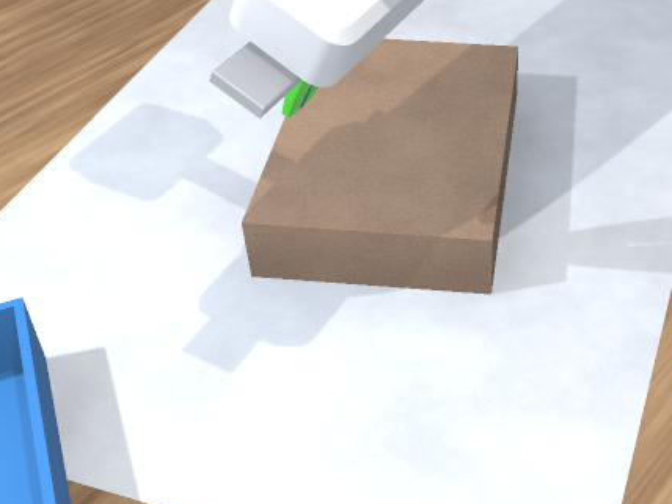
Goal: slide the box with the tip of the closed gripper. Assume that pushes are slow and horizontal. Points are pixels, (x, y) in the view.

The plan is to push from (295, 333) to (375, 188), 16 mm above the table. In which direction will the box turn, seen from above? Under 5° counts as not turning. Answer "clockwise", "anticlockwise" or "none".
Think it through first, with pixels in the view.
In the view, it goes mostly up.
The center of mass is at (396, 151).
The push's line passes through the center of mass.
Pushing up, through the center of mass, slides it with almost no turn.
Answer: none
